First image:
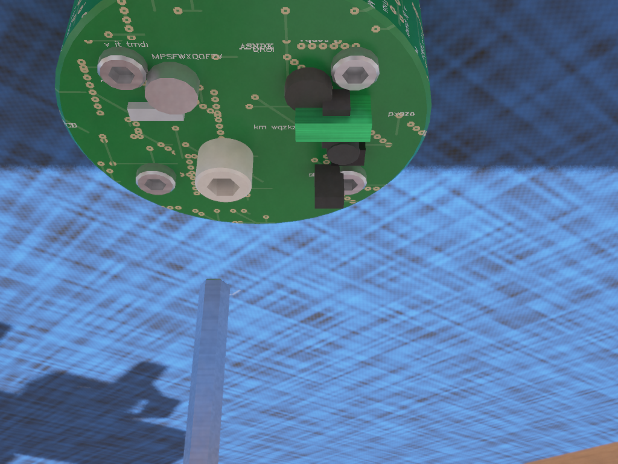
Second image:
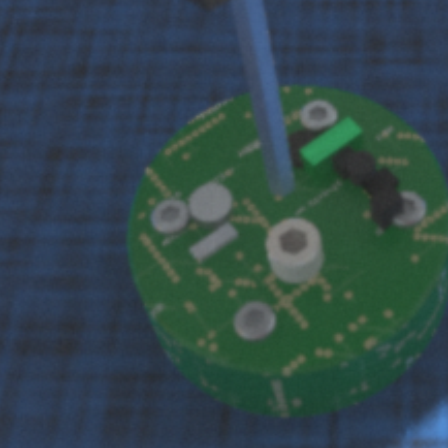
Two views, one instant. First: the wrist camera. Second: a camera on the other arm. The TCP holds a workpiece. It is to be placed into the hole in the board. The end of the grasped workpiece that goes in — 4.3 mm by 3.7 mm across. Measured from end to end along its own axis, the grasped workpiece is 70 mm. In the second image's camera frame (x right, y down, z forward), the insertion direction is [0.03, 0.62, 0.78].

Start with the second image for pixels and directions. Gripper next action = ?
It's lined up and straight, so slide it straight in.
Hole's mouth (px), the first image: (223, 187)
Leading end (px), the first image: (215, 284)
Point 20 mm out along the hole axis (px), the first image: (213, 303)
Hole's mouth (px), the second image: (293, 241)
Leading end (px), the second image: (282, 185)
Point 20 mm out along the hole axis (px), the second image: (281, 177)
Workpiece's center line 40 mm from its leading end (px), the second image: (251, 24)
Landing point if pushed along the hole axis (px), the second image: (292, 239)
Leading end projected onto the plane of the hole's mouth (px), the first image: (223, 185)

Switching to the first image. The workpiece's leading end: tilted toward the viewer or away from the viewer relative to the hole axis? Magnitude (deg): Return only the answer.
Toward, 0.1 degrees
